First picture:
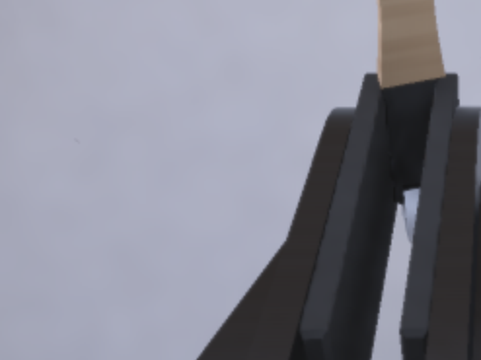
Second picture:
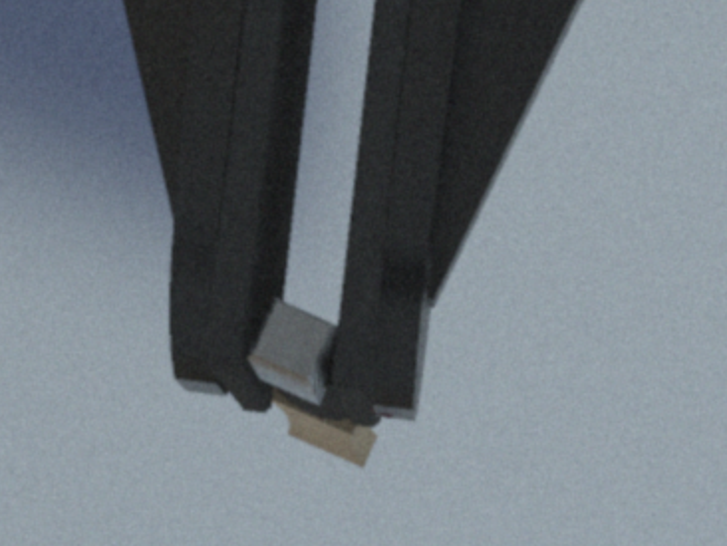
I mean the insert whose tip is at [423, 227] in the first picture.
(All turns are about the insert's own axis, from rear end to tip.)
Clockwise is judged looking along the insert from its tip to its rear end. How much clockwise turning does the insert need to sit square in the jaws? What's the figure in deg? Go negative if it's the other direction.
-17

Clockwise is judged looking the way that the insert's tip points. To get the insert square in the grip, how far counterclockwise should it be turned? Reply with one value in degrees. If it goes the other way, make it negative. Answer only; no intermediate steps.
-17

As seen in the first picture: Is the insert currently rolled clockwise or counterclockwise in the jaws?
counterclockwise

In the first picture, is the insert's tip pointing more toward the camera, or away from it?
away

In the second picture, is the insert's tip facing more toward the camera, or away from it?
toward

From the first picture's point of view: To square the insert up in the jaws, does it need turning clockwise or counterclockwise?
clockwise
